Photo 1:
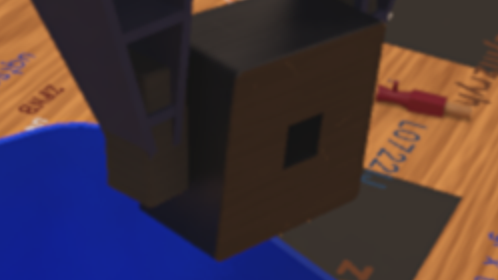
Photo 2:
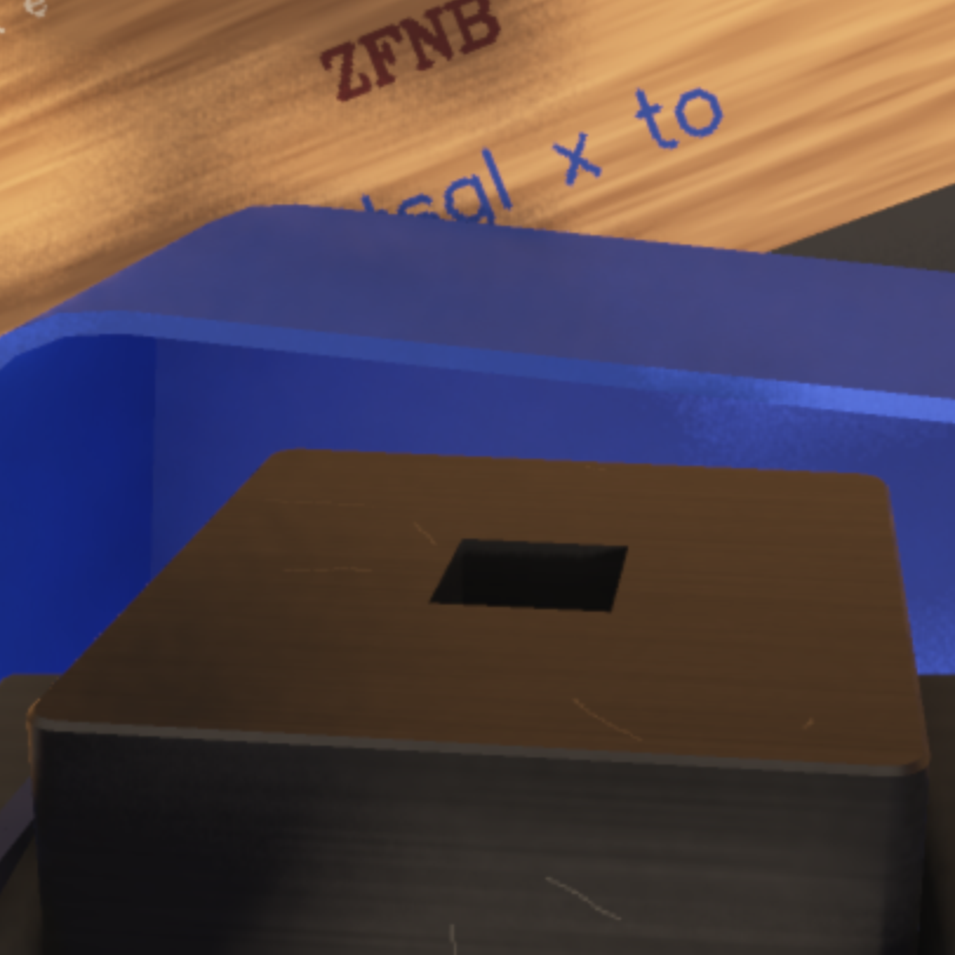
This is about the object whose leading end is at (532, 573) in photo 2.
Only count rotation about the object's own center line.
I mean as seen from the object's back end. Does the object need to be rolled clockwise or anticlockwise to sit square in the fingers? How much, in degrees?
Clockwise, 4°
